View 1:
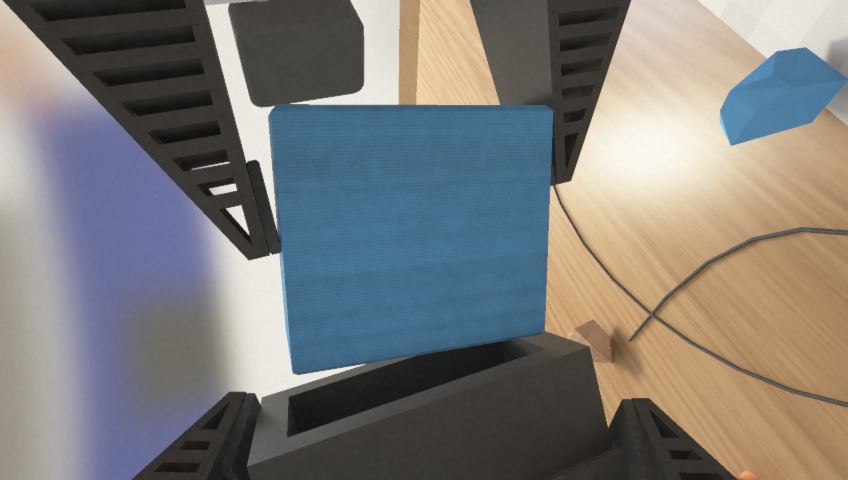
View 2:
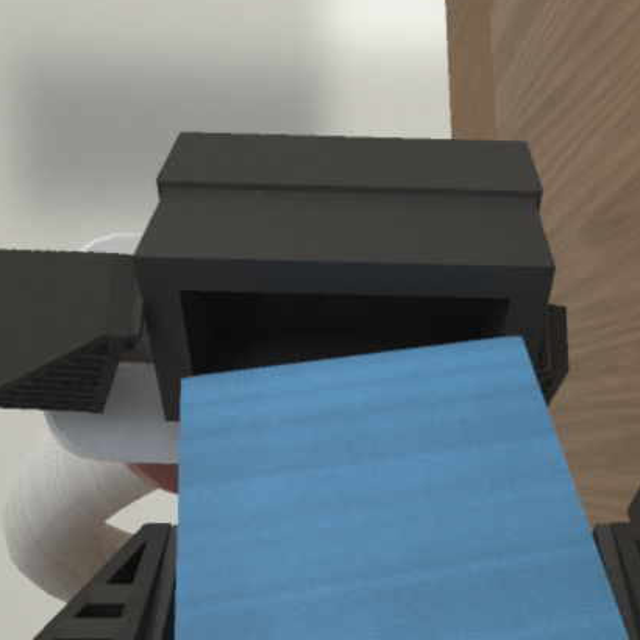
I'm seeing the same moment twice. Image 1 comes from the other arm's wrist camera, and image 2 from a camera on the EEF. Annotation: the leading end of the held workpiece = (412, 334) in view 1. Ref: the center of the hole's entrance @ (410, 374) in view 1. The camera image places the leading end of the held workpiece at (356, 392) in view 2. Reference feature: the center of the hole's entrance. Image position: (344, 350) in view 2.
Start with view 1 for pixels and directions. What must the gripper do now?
Swing the held workpiece's tail end 12 degrees left and 10 degrees farther from the camera, pivoting on its leading end. Turn it 2 degrees clockwise, as seen from its tail end. Shift the held workpiece 2.3 mm left and 0.9 mm farther from the camera. Then guide it straight in.
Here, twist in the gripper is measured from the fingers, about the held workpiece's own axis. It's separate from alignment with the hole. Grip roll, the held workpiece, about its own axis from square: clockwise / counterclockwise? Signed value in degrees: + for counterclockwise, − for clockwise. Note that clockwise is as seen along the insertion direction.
-1
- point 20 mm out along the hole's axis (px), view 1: (388, 282)
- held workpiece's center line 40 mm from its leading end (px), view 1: (407, 138)
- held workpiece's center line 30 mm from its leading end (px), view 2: (387, 587)
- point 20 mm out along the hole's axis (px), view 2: (338, 444)
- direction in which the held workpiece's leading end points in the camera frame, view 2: [-0.16, -0.73, 0.67]
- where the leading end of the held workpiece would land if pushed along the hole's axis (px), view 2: (357, 356)
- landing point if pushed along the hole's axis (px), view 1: (421, 372)
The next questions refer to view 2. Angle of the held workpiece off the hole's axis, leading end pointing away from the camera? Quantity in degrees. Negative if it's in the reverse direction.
-12
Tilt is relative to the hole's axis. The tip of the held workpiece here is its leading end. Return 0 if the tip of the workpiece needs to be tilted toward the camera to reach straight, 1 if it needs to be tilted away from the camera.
1
